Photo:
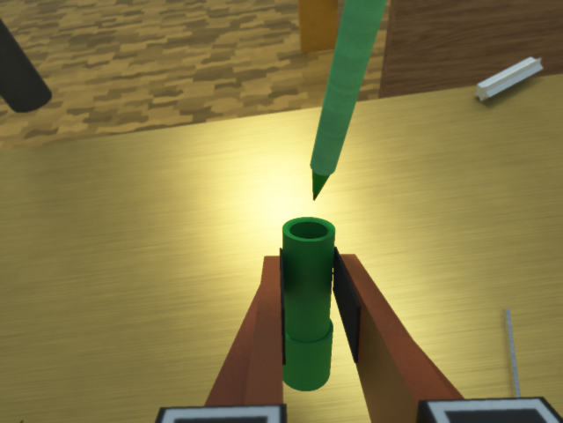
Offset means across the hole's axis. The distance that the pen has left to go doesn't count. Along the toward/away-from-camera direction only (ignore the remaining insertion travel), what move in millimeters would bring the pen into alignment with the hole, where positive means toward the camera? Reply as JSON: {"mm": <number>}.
{"mm": 7.1}

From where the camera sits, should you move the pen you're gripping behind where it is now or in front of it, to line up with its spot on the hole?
In front

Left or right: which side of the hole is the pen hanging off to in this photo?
right

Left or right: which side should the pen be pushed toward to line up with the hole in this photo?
left

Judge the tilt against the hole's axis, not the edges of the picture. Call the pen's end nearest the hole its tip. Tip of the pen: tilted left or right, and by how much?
Left by 8°

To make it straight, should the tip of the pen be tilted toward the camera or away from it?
The tip should be tilted 28° toward the camera.

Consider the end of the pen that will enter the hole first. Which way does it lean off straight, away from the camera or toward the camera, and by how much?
Away from the camera, 28°

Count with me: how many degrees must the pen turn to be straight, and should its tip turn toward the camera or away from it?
28 degrees, toward the camera.
